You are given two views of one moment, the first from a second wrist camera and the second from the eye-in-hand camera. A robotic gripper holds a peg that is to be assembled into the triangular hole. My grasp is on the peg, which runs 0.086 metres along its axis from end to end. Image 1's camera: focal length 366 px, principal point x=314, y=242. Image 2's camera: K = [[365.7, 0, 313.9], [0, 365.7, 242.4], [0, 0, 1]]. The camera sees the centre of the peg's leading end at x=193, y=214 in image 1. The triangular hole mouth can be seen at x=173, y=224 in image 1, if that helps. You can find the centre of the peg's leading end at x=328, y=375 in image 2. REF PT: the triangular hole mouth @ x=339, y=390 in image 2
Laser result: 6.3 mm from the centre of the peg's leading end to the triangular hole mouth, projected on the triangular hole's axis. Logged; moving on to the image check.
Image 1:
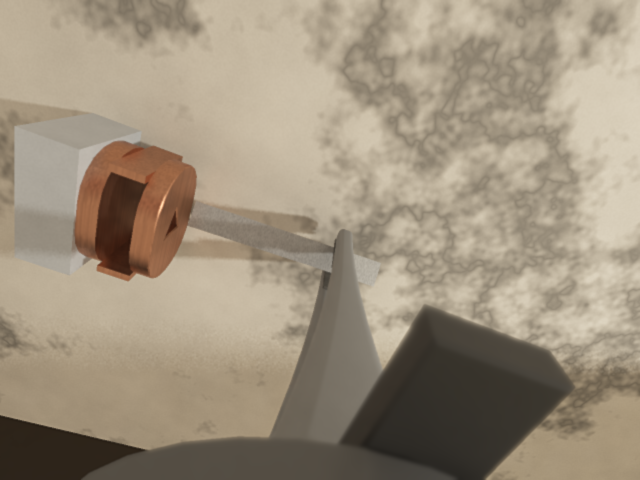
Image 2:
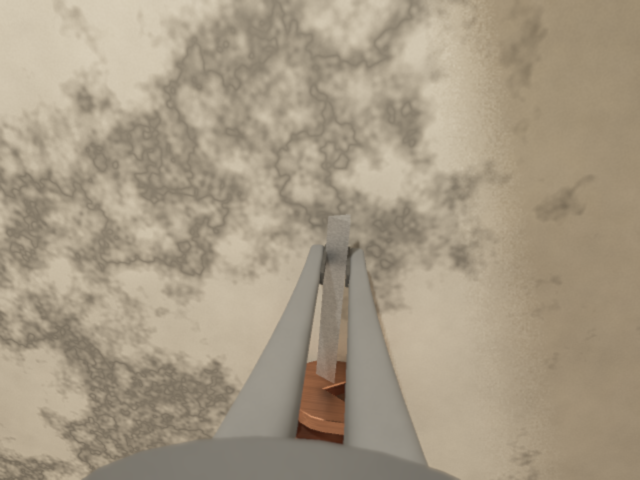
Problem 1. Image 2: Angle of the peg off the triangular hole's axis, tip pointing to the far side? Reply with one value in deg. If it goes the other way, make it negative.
-3
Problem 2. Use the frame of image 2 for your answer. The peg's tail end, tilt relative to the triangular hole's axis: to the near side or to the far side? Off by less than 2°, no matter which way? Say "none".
Far side
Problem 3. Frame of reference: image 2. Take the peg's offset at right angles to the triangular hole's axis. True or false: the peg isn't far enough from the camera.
False
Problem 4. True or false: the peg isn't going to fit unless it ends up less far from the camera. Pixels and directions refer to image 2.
True
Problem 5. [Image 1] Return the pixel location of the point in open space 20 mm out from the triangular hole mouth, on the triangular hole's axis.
x=217, y=240
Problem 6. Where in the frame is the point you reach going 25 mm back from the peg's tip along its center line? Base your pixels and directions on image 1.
x=248, y=232
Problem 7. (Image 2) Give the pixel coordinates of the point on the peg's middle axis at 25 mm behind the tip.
x=332, y=335
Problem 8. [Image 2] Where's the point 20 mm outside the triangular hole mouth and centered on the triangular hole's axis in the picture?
x=342, y=360
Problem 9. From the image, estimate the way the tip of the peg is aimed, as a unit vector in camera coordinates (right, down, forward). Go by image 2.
[-0.06, 0.93, 0.36]
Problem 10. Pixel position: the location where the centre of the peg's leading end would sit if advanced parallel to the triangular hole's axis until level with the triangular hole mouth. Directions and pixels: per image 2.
x=327, y=384
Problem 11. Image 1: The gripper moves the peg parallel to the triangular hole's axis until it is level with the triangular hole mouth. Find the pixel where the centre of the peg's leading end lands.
x=178, y=209
